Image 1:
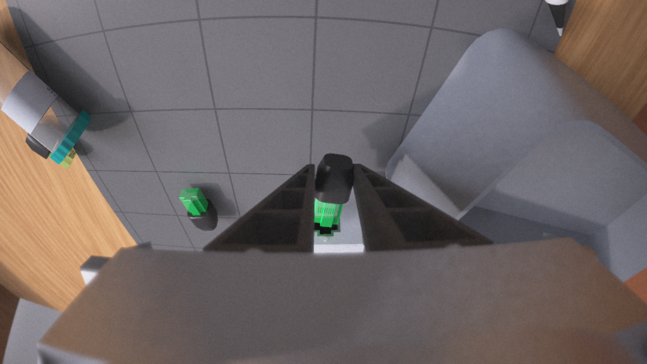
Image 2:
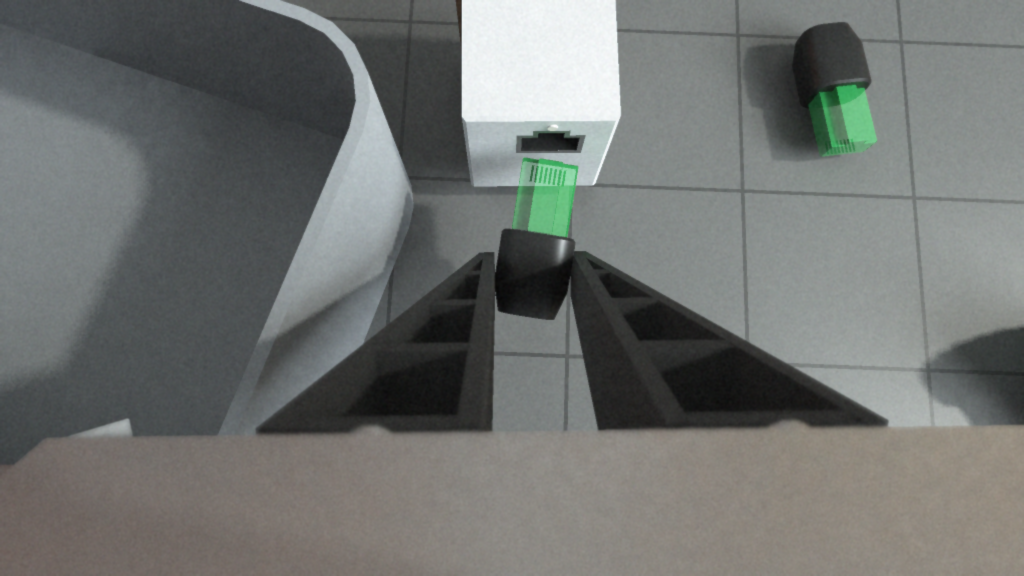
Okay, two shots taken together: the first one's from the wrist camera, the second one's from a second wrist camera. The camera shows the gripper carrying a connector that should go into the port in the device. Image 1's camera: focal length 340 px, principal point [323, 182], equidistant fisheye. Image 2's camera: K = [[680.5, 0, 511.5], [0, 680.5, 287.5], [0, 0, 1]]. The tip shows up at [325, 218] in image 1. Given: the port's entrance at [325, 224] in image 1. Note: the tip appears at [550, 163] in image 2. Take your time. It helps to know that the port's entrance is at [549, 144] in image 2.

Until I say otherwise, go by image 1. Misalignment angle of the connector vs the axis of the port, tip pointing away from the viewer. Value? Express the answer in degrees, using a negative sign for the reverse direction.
-14.6
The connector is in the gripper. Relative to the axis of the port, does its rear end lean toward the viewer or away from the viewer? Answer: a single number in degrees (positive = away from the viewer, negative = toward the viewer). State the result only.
14.6
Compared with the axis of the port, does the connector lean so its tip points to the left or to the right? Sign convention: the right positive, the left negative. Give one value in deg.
-9.3
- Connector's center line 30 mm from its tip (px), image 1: [337, 165]
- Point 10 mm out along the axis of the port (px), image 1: [325, 212]
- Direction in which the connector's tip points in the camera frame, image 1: [-0.16, 0.80, 0.58]
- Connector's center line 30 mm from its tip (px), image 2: [527, 304]
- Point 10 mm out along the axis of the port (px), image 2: [550, 189]
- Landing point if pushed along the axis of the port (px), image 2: [549, 144]
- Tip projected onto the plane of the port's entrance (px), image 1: [325, 223]
